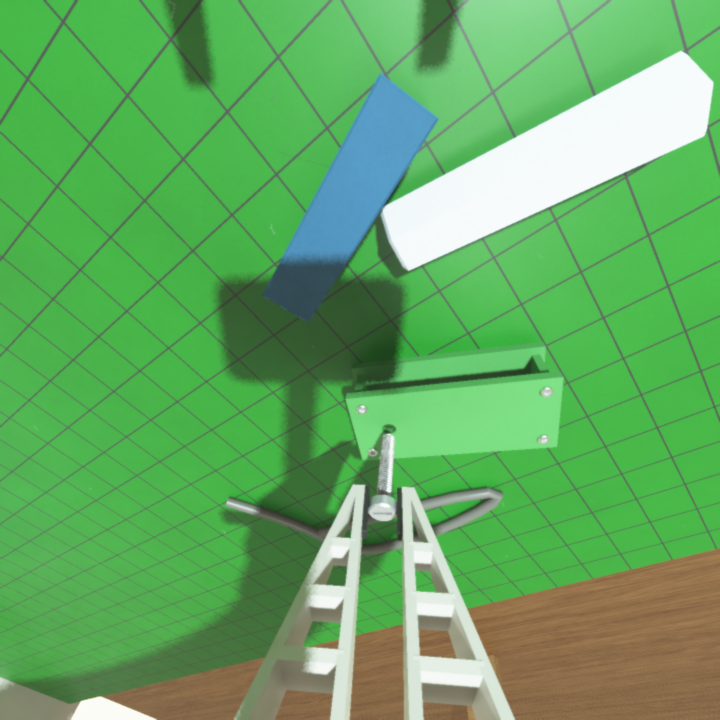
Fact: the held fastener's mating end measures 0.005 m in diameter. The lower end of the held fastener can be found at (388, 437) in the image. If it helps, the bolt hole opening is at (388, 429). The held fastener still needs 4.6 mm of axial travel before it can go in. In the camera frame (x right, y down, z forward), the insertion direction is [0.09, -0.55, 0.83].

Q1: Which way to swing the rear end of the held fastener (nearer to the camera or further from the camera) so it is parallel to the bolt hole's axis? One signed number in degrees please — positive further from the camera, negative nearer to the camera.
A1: -3

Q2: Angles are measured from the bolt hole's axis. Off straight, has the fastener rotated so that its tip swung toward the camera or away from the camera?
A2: Toward the camera

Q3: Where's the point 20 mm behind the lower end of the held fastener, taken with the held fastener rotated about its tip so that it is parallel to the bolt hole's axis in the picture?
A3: (387, 478)

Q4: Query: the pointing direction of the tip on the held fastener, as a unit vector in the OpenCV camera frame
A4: [0.12, -0.58, 0.80]

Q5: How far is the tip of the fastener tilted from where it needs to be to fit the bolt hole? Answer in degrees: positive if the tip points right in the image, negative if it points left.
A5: +2°

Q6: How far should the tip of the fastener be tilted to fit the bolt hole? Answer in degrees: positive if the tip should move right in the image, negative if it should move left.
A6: -2°

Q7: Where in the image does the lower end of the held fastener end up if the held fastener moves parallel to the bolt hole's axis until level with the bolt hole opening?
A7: (388, 429)
